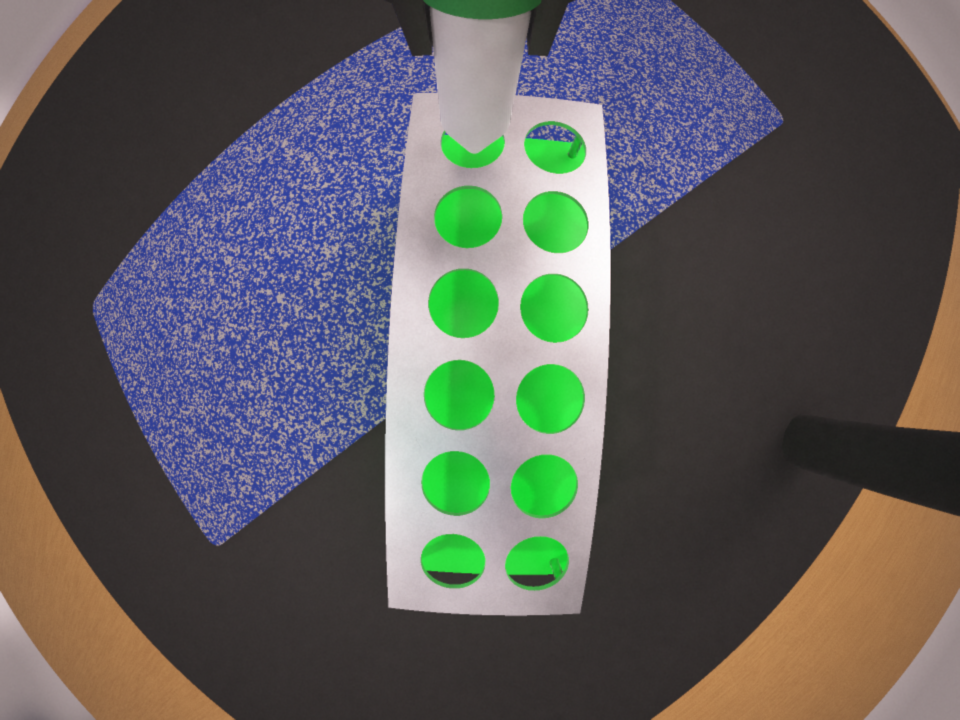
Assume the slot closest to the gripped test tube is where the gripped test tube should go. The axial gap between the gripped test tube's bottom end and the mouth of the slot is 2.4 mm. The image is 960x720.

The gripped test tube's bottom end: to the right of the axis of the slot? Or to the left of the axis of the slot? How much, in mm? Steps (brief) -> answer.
Lower end at (474, 147), slot at (472, 140)
Gap along the axis ≈ 2.4 mm
Pushed straight in, it lands at (474, 149)
Its miss has a component of 1.4 px right
Scale that way ≈ 2.41 px/mm
Offset = 1.4 / 2.41 = 0.6 mm
So: Right, 0.6 mm
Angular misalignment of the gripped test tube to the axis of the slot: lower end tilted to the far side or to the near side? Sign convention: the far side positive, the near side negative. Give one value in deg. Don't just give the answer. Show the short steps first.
Lower end at (474, 147)
50 mm back along its center line: (477, 67)
If it were straight, that would be at (472, 69)
The difference has a component of 1.1 px to the far side
At about 2.3 px/mm, that's 1.1 / 2.3 = 0.5 mm
Its tail end leans asin(0.5 / 50) = 1° that way, so its lower end points to the near side
So: -1
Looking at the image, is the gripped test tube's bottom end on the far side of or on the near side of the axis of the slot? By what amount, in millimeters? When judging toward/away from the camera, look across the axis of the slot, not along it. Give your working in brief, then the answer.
Lower end at (474, 147), slot at (472, 140)
Gap along the axis ≈ 2.4 mm
Pushed straight in, it lands at (474, 149)
Its miss has a component of 8.9 px to the near side
Scale that way ≈ 1.98 px/mm
Offset = 8.9 / 1.98 = 4.5 mm
So: Near side, 4.5 mm
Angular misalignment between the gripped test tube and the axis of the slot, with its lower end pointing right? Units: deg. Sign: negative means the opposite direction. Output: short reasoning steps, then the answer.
Lower end at (474, 147)
50 mm back along its center line: (477, 67)
If it were straight, that would be at (472, 69)
The difference has a component of 5.5 px right
At about 3.35 px/mm, that's 5.5 / 3.35 = 1.6 mm
Its tail end leans asin(1.6 / 50) = 2° that way, so its lower end points left
So: -2
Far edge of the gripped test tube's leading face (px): (474, 140)
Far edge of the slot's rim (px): (471, 115)
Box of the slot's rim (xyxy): [440, 115, 504, 168]
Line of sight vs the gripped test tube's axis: 31°
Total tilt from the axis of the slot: 2°
